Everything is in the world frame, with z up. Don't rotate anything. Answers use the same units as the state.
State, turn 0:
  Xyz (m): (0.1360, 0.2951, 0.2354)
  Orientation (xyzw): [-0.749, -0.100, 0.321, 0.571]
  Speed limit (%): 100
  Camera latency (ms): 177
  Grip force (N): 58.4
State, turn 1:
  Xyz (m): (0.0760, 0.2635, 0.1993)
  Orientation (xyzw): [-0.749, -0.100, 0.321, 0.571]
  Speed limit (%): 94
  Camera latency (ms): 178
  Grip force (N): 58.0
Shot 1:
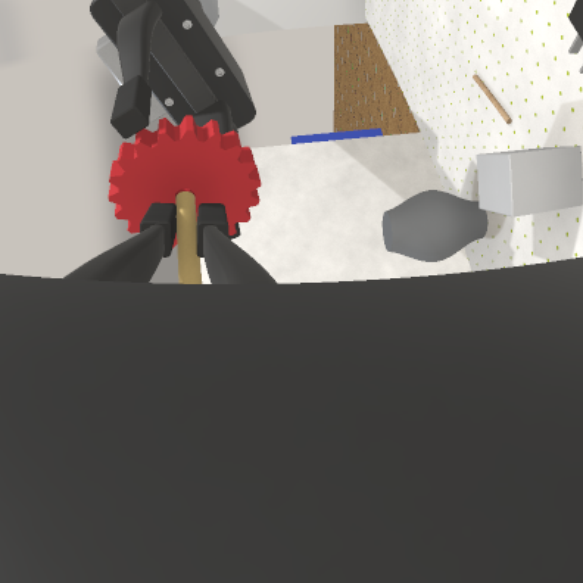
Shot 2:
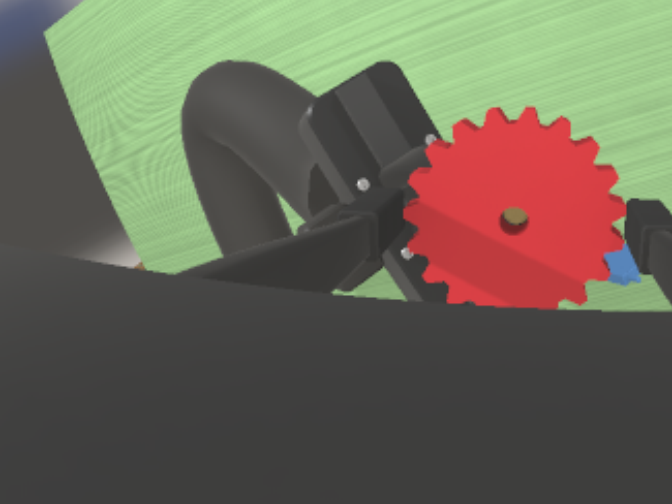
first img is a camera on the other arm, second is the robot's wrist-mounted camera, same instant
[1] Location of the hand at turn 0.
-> (0.1360, 0.2951, 0.2354)
